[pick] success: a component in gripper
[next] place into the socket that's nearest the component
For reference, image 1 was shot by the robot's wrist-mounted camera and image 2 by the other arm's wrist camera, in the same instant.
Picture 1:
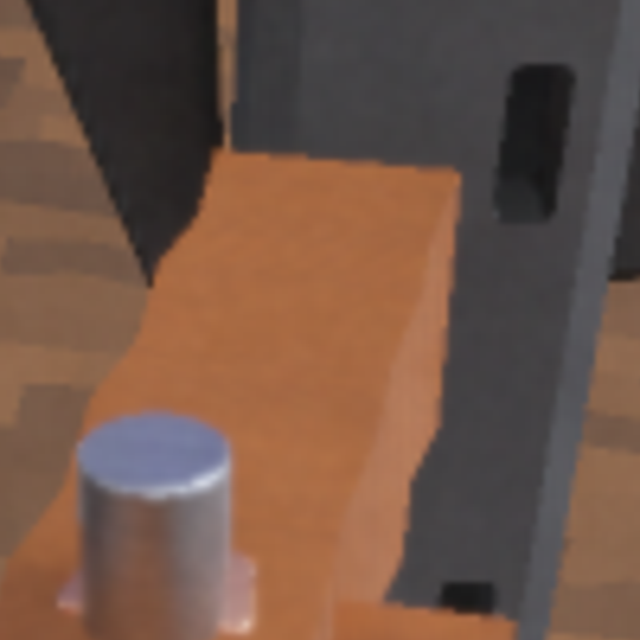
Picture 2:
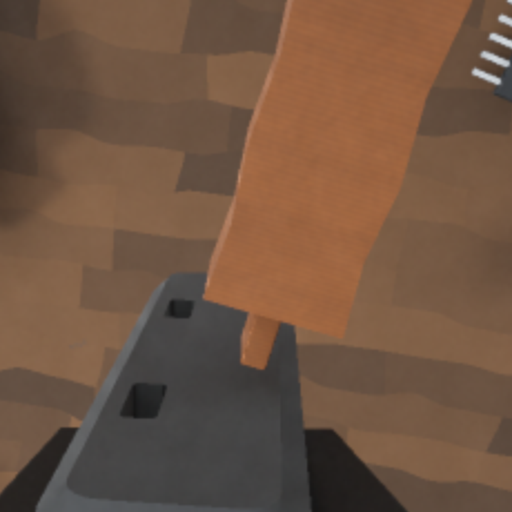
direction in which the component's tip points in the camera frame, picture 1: [0.26, -0.63, 0.74]

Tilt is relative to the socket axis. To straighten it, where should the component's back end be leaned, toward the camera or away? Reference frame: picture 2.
It should be leaned away from the camera.

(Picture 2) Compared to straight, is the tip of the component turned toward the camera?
No
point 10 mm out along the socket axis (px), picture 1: (561,234)

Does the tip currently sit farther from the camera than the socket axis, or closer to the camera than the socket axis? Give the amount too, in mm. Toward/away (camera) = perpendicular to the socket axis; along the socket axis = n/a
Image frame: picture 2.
3 mm farther

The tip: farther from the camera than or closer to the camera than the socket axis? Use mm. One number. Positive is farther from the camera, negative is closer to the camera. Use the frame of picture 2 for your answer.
3
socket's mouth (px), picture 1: (532,145)
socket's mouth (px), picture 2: (144,399)
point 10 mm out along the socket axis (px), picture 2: (144,291)
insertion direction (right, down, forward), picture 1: [0.01, -0.66, 0.75]
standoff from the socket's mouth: 4 mm
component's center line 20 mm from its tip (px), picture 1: (275,436)
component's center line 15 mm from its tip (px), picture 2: (305,191)

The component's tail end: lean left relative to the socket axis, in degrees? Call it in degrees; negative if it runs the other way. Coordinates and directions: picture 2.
-14

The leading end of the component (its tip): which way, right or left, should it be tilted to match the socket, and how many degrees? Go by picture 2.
Right, 14°
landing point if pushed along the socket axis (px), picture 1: (342,212)
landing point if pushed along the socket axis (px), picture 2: (250,390)

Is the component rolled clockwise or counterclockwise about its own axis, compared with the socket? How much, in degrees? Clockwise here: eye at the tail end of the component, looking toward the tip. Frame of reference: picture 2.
2 degrees counterclockwise
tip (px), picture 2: (252,353)
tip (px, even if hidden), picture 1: (348,245)

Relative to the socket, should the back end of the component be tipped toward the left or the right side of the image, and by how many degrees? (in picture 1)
Toward the right side, 13 degrees

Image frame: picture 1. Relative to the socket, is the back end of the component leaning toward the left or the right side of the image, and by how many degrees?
Toward the left side, 13 degrees
